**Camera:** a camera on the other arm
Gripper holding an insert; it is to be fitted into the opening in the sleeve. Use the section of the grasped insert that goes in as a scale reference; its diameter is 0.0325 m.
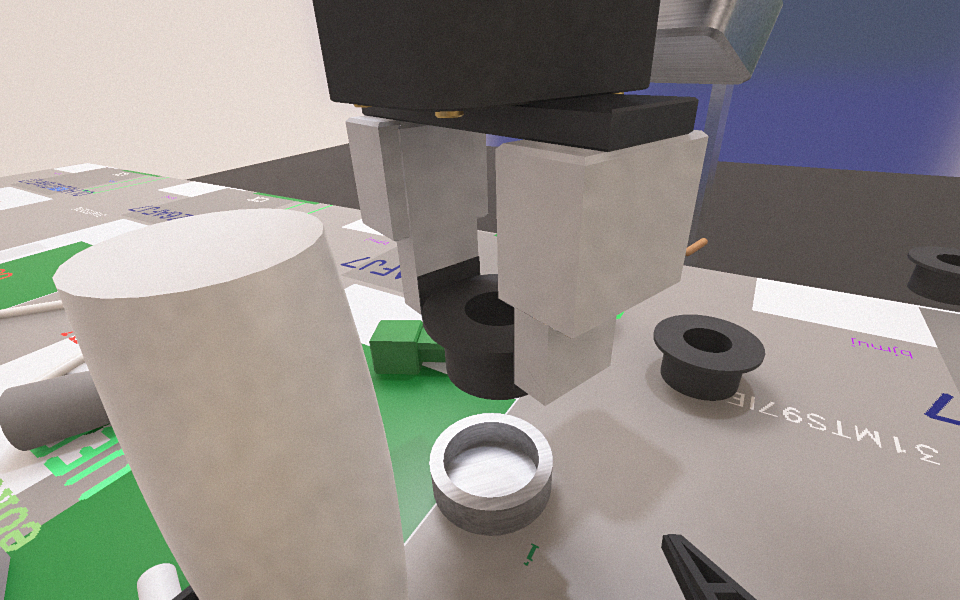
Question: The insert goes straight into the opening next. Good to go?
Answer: No. Shift the insert 3 mm left and 3 mm toward the camera. Then guide it straight in.

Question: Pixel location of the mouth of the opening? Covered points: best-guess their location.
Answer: (490, 456)

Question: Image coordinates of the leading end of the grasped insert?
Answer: (498, 364)

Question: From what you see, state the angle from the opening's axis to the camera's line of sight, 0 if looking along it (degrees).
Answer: 42 degrees

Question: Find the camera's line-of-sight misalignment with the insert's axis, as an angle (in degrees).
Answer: 52 degrees

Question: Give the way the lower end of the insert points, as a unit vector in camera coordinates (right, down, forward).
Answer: [0.02, 0.87, 0.49]

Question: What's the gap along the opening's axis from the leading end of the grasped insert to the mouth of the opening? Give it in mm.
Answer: 36 mm

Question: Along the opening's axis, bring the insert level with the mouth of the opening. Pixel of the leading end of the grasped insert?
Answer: (500, 448)

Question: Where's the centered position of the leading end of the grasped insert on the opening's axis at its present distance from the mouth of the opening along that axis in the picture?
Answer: (487, 370)

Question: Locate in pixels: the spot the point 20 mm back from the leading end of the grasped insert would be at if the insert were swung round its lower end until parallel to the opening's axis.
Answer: (497, 307)
